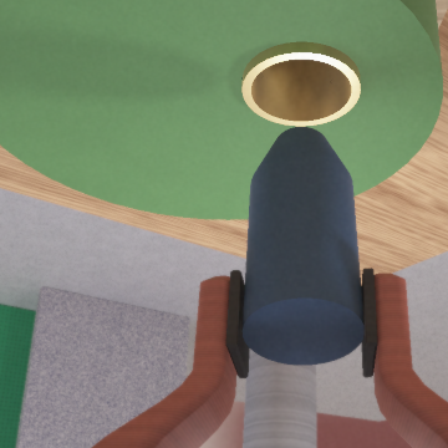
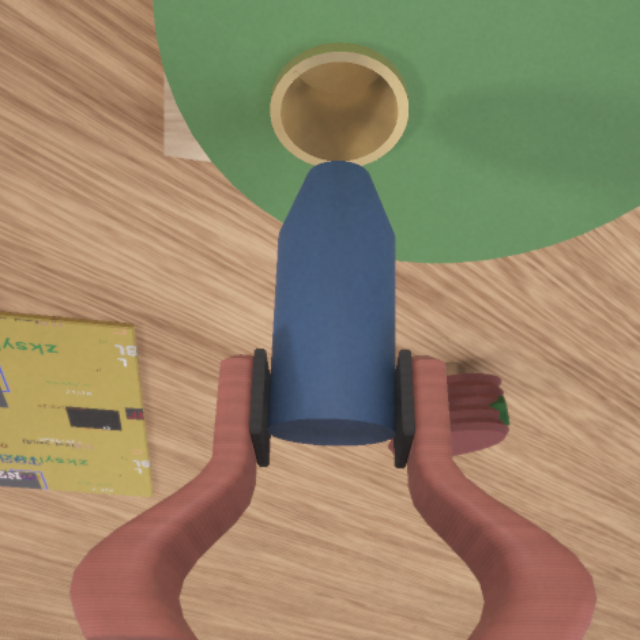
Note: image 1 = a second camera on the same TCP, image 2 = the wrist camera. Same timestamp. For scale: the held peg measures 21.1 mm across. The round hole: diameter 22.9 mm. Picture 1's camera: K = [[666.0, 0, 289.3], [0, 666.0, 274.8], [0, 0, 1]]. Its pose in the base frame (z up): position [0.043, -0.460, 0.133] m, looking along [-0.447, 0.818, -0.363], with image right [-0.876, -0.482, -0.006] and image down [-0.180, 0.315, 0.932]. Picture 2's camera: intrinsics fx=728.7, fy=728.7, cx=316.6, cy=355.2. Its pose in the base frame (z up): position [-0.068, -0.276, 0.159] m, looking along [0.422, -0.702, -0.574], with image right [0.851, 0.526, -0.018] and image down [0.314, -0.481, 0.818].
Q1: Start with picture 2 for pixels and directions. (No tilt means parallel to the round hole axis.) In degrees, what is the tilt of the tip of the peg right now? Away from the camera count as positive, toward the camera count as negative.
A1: -17°
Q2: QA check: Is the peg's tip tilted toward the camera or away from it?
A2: The tip is tilted 17° toward the camera.
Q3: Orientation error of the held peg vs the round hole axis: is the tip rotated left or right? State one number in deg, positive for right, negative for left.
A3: 1
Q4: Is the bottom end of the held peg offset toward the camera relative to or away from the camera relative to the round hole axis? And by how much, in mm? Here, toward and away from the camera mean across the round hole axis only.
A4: Away, 2.0 mm
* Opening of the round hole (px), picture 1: [301, 92]
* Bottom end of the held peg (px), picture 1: [301, 148]
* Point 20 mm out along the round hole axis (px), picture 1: [301, 168]
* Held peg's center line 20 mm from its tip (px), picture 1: [302, 215]
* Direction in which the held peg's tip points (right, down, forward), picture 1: [0.00, -0.79, 0.62]
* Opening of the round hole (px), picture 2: [339, 114]
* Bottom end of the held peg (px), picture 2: [338, 178]
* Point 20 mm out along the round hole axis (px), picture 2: [339, 184]
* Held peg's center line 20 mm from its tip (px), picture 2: [335, 277]
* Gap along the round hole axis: 16.0 mm
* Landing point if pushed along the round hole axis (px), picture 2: [338, 123]
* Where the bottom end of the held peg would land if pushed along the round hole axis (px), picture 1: [301, 86]
